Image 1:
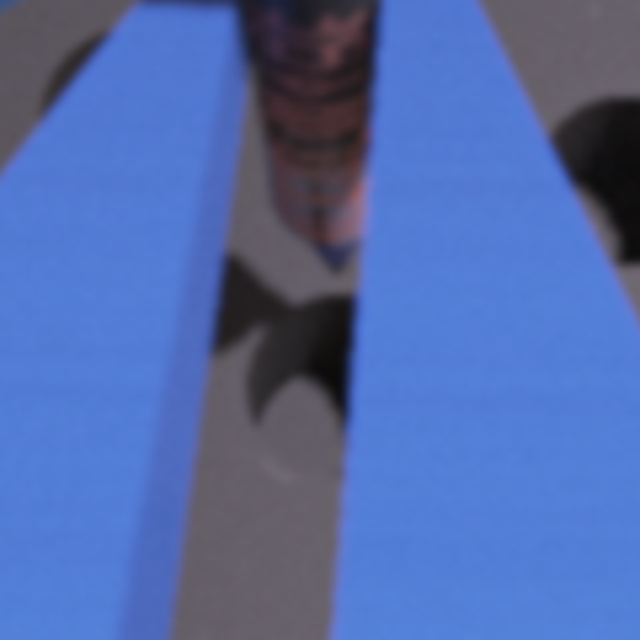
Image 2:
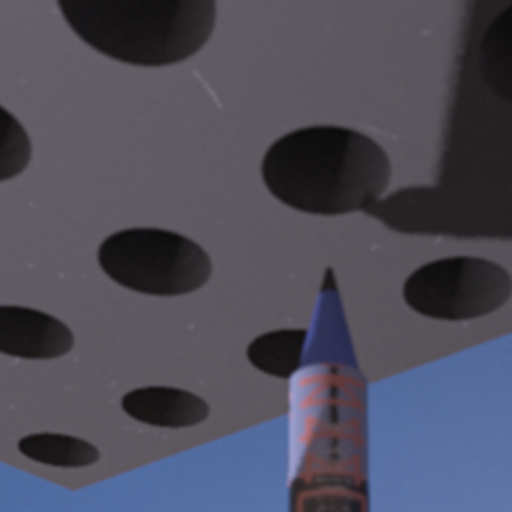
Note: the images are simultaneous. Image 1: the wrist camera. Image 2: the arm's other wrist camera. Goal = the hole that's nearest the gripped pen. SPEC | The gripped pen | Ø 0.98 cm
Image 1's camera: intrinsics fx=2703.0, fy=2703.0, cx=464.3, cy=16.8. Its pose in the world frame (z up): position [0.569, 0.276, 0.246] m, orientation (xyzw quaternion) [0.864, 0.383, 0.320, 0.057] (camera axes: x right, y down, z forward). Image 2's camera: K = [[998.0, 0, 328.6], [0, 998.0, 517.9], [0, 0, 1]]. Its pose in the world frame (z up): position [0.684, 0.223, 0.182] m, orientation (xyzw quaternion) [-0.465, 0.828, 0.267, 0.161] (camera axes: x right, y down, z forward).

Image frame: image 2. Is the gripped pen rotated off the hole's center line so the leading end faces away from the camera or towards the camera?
towards
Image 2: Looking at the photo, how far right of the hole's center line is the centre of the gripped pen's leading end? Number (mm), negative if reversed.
0.7
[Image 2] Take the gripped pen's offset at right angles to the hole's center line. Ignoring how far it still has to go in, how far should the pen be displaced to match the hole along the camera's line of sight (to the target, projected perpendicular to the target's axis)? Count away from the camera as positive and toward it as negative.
-7.0 mm
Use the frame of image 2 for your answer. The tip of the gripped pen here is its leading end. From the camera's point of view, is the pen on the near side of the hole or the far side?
The far side.
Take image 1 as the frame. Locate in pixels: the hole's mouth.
(342, 383)
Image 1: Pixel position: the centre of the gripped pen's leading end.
(337, 269)
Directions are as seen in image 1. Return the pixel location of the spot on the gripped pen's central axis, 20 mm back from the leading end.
(329, 171)
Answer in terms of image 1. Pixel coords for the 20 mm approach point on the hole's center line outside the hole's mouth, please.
(339, 307)
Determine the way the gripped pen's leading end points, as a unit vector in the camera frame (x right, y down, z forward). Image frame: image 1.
[-0.01, 0.47, 0.88]
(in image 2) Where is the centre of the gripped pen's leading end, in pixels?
(329, 269)
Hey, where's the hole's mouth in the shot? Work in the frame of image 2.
(326, 172)
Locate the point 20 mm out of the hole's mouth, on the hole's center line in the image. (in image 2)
(322, 305)
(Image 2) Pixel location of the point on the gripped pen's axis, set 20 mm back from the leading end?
(329, 407)
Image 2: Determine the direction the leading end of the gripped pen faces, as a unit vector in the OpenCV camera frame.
[0.00, -0.94, 0.33]
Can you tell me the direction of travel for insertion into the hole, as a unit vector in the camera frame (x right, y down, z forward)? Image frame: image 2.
[0.02, -0.93, 0.37]
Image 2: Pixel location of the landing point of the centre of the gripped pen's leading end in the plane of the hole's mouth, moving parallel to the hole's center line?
(330, 208)
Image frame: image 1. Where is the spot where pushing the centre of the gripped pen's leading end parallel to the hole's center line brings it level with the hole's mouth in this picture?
(338, 307)
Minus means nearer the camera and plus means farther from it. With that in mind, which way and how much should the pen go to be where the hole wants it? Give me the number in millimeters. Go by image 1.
-7.0 mm
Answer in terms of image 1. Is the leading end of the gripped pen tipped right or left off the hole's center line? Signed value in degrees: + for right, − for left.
1.0
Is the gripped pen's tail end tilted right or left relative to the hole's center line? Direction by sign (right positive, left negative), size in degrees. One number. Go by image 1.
-1.0
